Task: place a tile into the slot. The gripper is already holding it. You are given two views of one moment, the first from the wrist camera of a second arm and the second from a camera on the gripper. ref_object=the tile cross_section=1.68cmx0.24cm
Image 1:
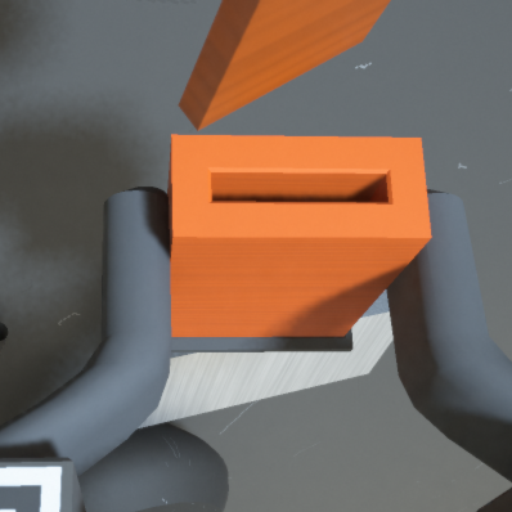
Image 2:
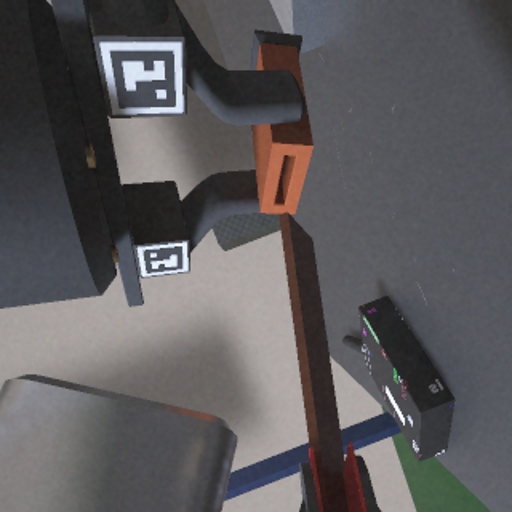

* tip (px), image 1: (273, 73)
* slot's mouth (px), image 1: (300, 185)
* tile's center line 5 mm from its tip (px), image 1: (297, 32)
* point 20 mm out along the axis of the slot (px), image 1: (346, 76)
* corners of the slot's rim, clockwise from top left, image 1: (211, 170), (387, 172), (389, 201), (211, 199)
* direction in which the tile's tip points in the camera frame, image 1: [-0.25, 0.33, 0.91]
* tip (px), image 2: (296, 227)
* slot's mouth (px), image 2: (284, 182)
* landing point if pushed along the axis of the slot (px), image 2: (288, 166)
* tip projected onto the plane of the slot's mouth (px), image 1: (243, 186)
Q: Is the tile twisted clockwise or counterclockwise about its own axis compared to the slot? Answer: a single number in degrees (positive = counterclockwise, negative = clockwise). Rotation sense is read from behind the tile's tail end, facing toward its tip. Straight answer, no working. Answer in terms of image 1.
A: 35.4
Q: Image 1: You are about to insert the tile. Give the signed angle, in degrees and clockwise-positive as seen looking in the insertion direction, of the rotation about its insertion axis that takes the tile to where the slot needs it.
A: +35.4°
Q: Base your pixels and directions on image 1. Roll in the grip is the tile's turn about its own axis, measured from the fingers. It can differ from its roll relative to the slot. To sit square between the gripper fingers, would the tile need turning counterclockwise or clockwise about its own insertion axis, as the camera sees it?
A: Clockwise
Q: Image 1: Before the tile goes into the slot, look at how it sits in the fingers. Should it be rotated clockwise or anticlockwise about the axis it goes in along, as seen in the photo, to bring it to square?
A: It should be rotated clockwise.
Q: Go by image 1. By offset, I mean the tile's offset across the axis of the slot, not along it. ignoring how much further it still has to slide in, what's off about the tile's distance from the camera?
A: it's too close
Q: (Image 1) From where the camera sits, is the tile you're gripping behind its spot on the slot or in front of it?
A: In front
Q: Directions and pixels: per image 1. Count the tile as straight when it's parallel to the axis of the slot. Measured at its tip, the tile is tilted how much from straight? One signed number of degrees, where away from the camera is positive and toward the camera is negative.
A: -6.8°
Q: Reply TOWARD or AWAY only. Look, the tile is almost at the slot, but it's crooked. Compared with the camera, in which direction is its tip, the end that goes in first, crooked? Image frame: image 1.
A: TOWARD
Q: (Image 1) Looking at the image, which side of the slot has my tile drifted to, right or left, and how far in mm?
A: Left, 5.3 mm
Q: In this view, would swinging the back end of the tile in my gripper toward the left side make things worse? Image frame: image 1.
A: No
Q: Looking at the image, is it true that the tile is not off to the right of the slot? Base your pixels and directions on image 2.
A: No
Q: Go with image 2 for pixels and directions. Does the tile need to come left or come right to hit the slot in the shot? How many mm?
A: Left, 1.5 mm
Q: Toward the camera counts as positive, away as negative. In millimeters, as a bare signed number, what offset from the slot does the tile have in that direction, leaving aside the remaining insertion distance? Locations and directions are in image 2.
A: 5.4
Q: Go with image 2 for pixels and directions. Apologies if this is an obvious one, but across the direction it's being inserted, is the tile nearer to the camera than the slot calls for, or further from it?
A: nearer
